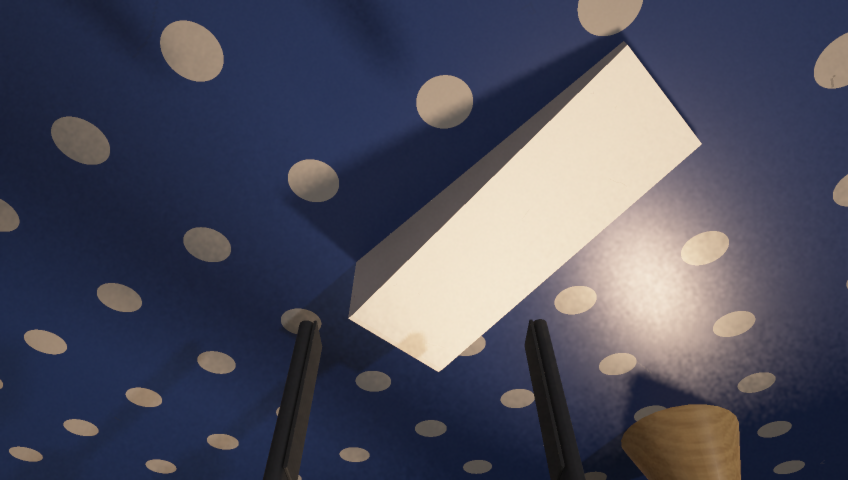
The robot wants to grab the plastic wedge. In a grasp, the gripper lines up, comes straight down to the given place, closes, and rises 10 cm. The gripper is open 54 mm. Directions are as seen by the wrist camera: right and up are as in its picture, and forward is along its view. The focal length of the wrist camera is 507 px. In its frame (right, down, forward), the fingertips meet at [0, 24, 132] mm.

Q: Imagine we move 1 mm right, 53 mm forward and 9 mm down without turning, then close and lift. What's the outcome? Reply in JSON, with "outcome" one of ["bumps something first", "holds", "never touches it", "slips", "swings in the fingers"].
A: {"outcome": "slips"}
